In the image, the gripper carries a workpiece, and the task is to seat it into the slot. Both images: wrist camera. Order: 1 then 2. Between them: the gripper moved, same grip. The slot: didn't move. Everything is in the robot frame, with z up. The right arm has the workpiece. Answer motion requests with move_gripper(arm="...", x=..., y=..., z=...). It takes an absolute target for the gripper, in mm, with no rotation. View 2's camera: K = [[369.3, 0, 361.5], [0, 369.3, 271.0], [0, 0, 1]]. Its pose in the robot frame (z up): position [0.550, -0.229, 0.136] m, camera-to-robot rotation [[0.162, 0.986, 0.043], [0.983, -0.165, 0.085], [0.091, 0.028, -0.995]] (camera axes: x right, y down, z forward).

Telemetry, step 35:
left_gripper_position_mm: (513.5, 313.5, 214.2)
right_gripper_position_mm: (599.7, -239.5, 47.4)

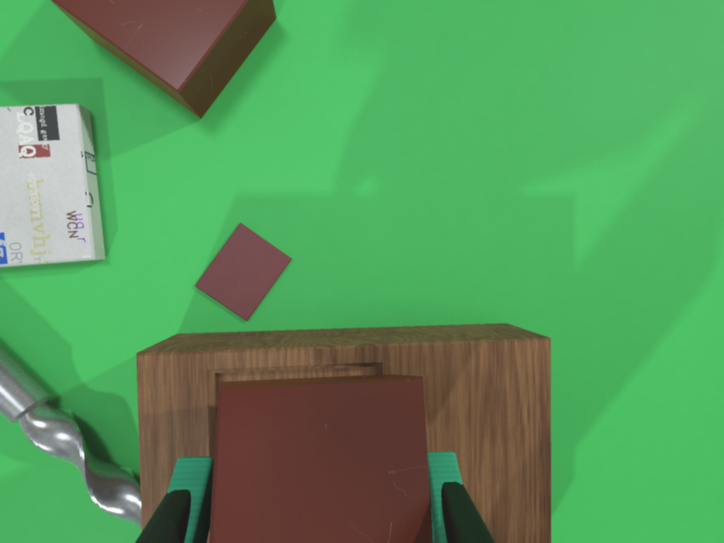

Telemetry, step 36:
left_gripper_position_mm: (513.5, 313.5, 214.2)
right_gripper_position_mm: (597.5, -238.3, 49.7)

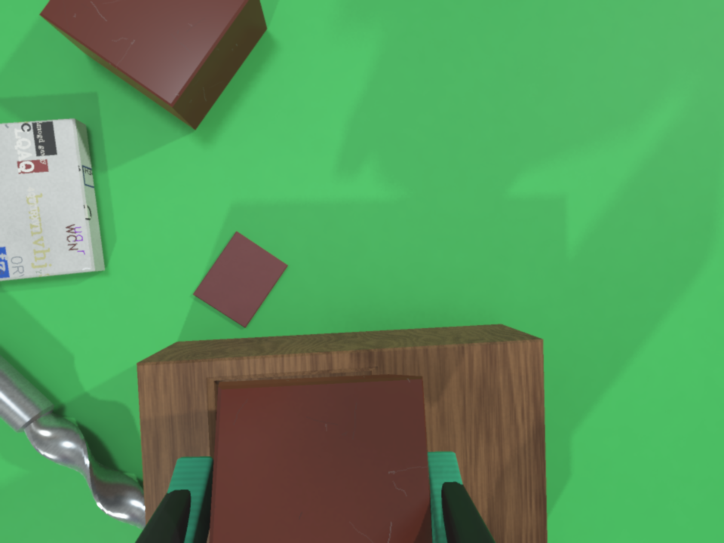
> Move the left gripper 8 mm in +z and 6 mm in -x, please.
move_gripper(arm="left", x=507.5, y=313.5, z=222.2)
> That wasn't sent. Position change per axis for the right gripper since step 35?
(-2.2, 1.2, 2.3)
